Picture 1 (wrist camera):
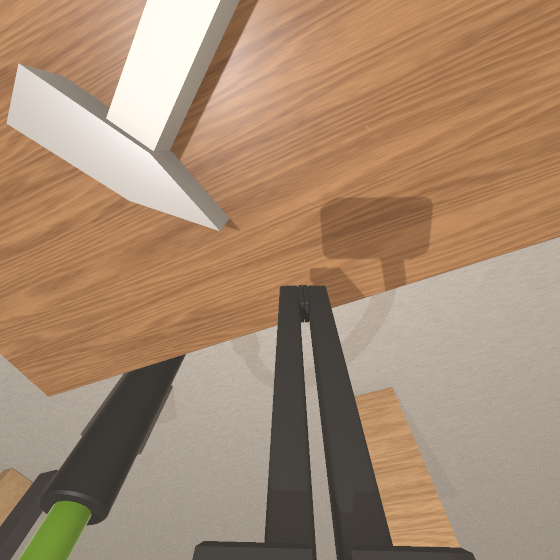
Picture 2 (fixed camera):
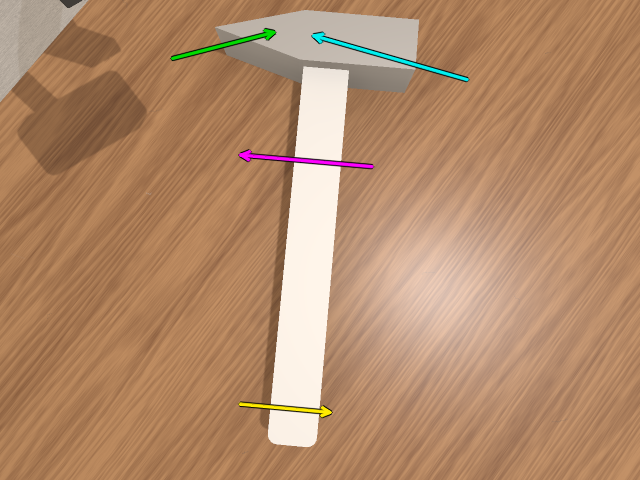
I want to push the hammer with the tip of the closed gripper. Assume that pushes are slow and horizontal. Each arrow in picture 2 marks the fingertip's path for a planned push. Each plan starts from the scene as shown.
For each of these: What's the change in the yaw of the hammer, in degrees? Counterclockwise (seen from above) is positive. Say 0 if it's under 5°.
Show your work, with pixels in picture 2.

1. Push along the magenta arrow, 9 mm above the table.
Center of mass: [332, 72]
Path: [371, 166] to [241, 155]
Looking along the push, its line passes 57 mm left of the center of mass.
Pushing on the left turns it clockwise.
Answer: -45

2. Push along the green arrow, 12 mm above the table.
Center of mass: [332, 72]
Path: [172, 58] to [273, 32]
Looking along the push, its line passes 38 mm left of the center of mass.
Pushing on the left turns it clockwise.
Answer: -23
